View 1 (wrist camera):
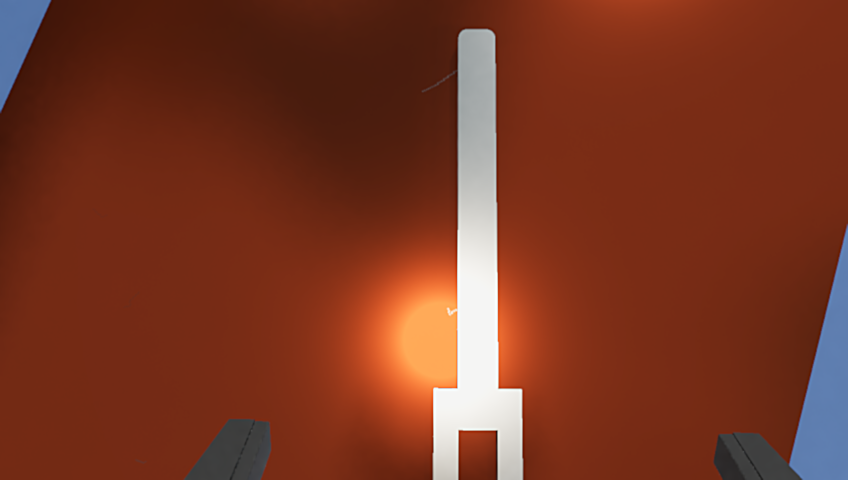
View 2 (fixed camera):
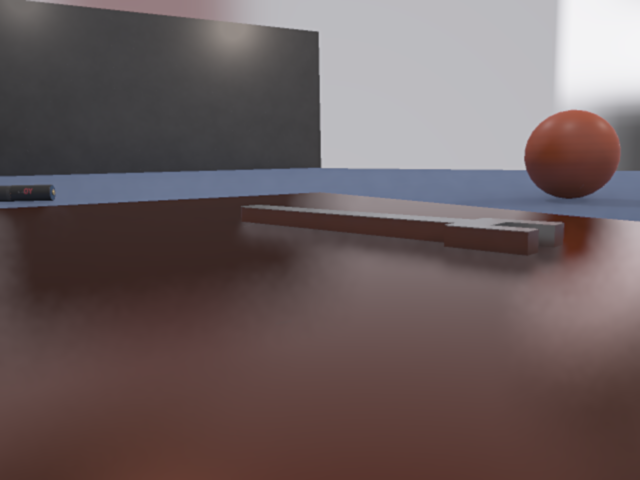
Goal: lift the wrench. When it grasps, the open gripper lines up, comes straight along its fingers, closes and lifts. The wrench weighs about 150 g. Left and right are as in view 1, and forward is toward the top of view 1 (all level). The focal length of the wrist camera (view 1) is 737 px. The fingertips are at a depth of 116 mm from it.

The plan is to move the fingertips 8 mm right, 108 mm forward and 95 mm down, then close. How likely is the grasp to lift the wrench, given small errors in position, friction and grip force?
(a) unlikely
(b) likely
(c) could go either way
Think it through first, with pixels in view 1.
Open fingertips: (373, 50) and (599, 55)
Their height above the table: 45 mm
Way in: clear.
Between the pads: nothing. They close 41 mm short of it.
Answer: a

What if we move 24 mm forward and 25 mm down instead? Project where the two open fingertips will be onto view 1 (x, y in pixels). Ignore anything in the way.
(302, 297) and (658, 306)

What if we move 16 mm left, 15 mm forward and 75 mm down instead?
(273, 350) and (540, 357)

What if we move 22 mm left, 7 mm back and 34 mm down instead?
(194, 455) and (541, 465)

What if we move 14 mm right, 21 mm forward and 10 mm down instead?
(367, 310) and (765, 320)

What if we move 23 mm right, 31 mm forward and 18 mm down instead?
(416, 256) and (787, 266)

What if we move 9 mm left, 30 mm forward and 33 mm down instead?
(266, 275) and (600, 283)
